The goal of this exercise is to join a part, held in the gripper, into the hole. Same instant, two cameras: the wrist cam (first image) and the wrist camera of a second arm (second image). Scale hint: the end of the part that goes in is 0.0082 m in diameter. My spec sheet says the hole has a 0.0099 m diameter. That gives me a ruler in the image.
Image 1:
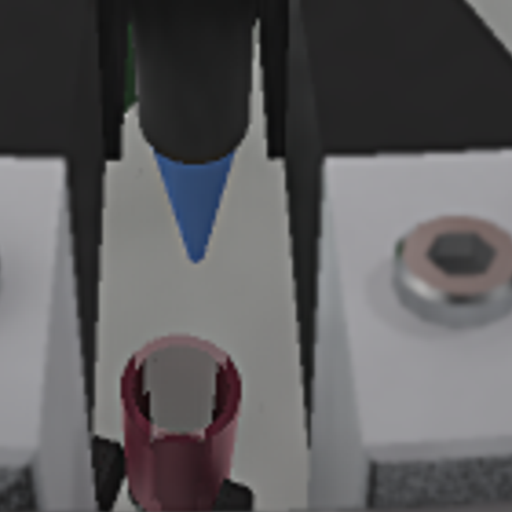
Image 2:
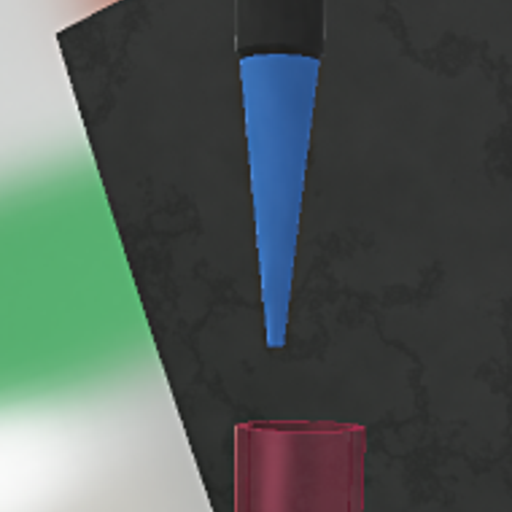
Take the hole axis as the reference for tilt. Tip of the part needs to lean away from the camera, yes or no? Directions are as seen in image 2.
No
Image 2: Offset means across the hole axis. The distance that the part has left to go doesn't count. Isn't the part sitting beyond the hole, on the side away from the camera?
Yes
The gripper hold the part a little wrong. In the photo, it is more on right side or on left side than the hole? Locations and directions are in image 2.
Left side
